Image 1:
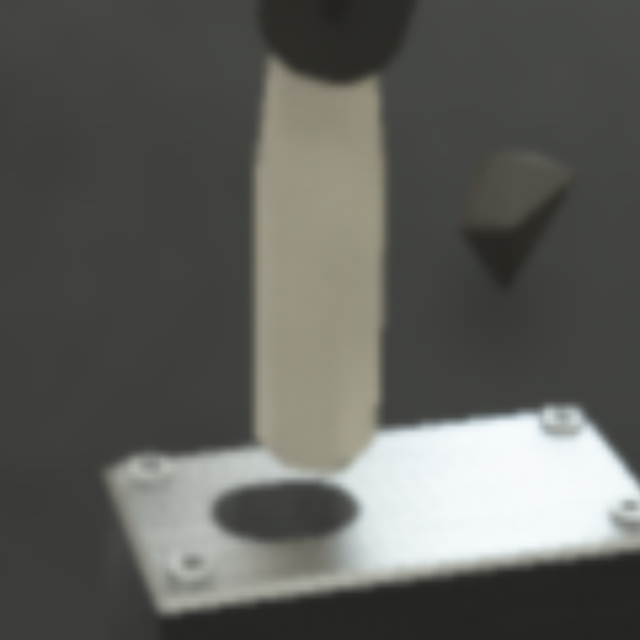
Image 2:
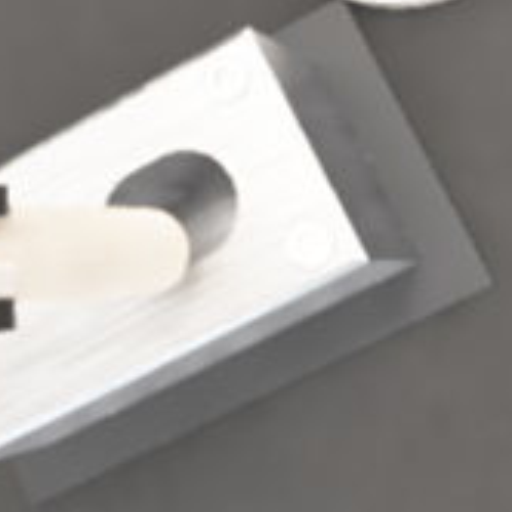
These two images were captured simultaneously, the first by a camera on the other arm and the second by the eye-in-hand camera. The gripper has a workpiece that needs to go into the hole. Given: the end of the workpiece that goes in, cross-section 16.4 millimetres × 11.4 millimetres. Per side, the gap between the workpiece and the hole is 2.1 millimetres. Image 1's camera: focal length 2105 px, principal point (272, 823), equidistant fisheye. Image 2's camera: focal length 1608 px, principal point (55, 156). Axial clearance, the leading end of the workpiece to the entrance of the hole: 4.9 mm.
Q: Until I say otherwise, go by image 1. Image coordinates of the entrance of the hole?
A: (285, 509)
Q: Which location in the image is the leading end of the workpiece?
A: (314, 461)
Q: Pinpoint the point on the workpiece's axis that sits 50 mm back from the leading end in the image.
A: (321, 110)
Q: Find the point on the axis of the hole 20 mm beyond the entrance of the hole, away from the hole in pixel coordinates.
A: (287, 377)
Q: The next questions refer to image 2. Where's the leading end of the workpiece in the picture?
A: (138, 249)
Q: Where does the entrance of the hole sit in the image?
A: (169, 212)
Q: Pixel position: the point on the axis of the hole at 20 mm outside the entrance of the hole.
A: (123, 209)
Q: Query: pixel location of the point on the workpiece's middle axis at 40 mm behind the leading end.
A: (32, 255)
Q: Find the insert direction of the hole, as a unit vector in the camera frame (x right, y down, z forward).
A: [0.36, 0.06, 0.93]
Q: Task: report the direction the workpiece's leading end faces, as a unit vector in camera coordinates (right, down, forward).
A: [0.35, 0.04, 0.93]
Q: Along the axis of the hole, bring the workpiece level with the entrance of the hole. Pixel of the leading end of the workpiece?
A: (149, 249)
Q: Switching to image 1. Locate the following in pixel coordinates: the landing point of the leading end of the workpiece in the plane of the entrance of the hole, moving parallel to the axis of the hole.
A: (314, 493)
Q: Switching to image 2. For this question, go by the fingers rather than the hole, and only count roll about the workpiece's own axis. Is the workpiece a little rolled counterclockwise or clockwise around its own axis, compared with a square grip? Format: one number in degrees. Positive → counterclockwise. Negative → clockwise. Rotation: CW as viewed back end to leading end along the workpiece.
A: -7.9
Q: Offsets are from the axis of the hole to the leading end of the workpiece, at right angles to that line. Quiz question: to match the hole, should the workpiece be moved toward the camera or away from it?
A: Toward it
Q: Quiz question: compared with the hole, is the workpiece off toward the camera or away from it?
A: Away from it
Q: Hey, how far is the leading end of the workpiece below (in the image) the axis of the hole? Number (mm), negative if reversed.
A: 5.3
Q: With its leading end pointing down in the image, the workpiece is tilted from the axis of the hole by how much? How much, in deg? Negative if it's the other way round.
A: -1.1
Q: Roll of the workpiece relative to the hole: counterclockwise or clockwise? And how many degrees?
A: Clockwise, 31.4°
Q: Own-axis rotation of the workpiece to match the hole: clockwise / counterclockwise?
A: Counterclockwise
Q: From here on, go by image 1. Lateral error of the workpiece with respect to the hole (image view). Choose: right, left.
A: Right
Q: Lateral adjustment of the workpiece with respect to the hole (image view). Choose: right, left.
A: Left
